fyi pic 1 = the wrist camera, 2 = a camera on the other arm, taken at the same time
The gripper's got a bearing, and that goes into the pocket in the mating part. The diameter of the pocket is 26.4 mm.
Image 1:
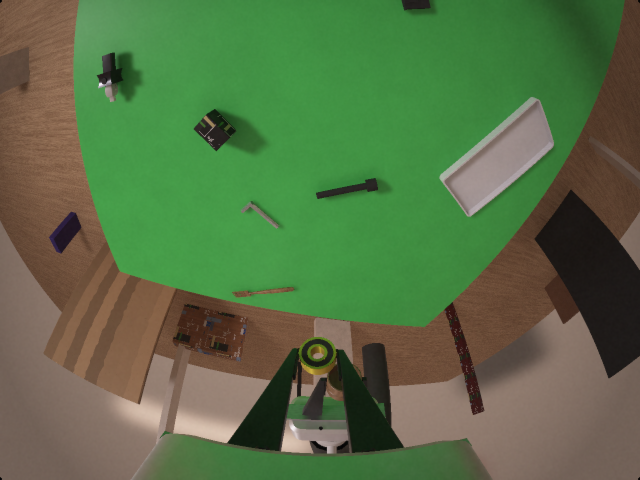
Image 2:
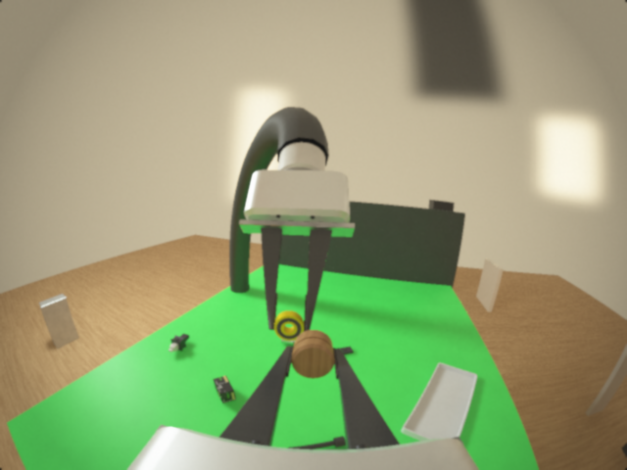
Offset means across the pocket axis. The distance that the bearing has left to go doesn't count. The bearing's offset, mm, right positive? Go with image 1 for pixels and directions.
-22.0 mm
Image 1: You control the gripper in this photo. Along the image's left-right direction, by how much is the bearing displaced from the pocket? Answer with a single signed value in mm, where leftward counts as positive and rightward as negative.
+22.0 mm
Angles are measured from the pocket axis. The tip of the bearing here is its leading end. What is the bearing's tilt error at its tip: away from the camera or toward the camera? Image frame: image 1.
The tip is off by 5° away from the camera.
